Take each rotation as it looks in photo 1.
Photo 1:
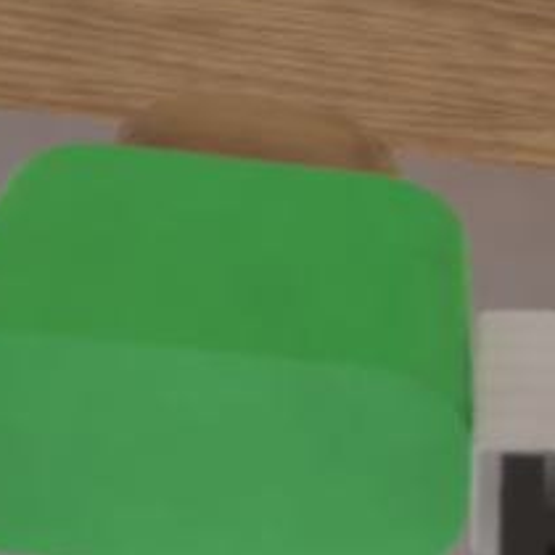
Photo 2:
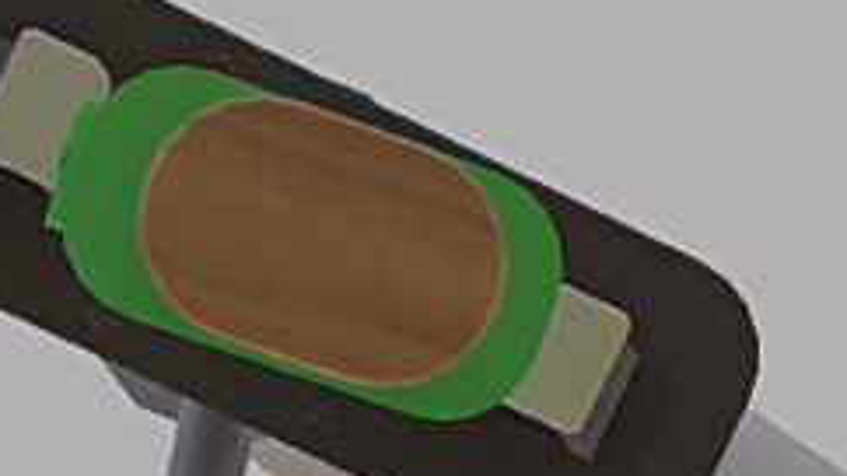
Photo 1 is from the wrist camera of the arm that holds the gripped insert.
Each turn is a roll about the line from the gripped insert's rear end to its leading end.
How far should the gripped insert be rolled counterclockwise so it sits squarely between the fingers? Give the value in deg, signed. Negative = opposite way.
6
